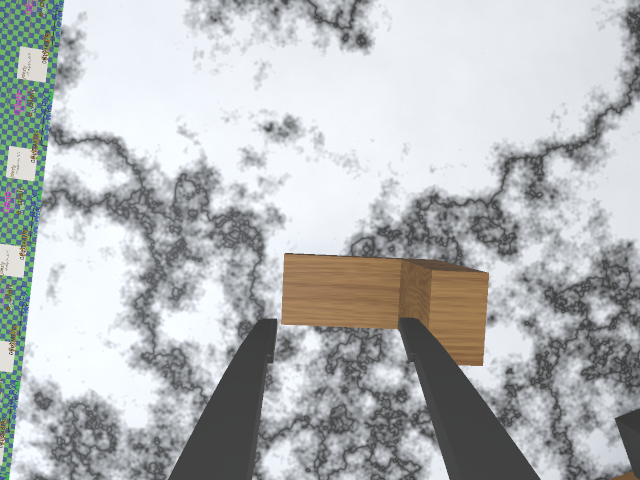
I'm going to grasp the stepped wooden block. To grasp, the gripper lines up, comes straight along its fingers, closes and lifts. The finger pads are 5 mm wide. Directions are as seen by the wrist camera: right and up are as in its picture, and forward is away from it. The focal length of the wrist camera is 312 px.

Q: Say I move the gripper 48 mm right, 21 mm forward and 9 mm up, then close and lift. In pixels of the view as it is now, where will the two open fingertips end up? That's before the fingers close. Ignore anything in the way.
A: [386, 291] and [489, 290]

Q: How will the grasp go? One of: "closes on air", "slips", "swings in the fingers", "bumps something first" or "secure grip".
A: secure grip

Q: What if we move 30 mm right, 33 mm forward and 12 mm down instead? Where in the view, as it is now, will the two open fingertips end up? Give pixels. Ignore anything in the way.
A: [345, 328] and [440, 327]
